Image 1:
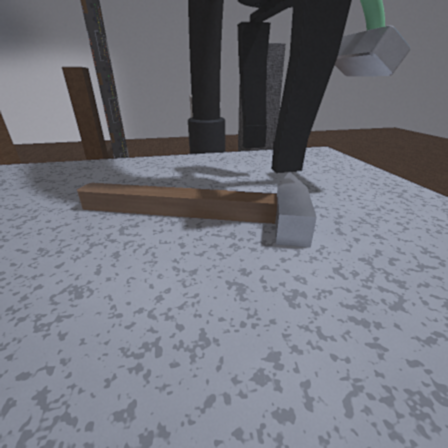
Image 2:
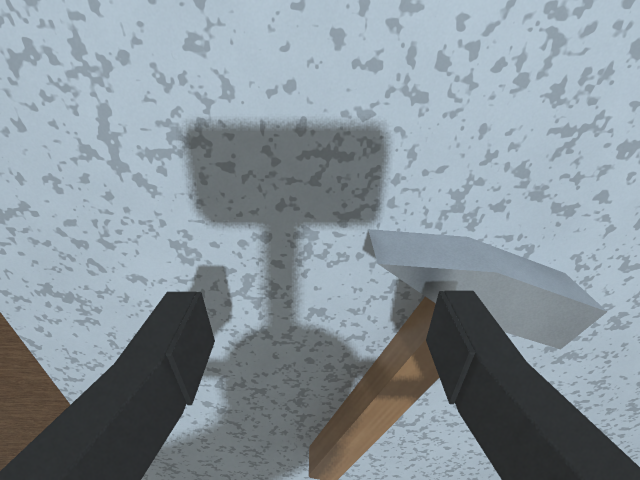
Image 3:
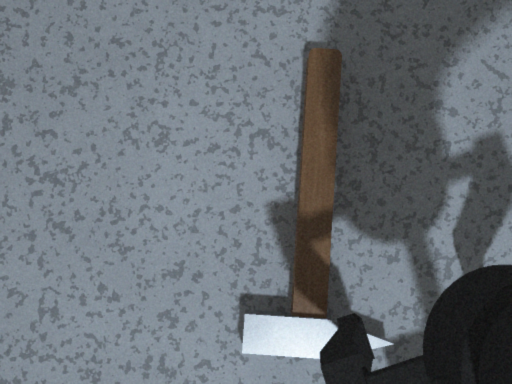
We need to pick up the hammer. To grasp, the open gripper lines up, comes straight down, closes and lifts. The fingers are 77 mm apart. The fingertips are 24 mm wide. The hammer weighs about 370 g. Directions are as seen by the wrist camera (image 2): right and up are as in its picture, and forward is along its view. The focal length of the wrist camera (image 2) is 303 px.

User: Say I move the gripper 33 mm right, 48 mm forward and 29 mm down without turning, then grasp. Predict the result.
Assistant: It's held firmly, and lifts cleanly.

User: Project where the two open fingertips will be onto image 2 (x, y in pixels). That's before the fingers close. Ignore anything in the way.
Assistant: (309, 350) and (461, 349)

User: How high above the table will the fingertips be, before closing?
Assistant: 8 mm

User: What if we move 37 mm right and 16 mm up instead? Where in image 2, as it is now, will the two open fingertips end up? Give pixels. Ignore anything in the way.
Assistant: (316, 270) and (539, 269)

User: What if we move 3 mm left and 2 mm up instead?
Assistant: (200, 310) and (422, 310)

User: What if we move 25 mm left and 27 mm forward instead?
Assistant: (174, 301) and (351, 300)

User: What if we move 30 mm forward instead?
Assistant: (233, 300) and (407, 299)
